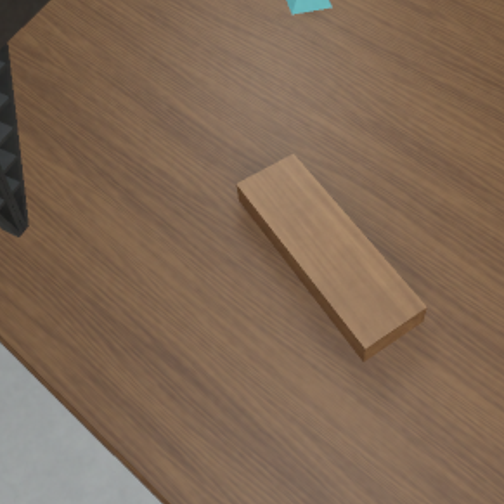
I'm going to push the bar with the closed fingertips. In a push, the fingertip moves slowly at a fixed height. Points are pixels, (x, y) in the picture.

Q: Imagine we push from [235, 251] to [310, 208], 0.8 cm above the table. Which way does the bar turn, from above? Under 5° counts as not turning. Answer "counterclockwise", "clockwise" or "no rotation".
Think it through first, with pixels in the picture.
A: In the picture, it goes mostly right.
The center of mass is at [325, 249].
The push's line passes above the center of mass.
Pushing right, above the center of mass, turns it clockwise.
Answer: clockwise
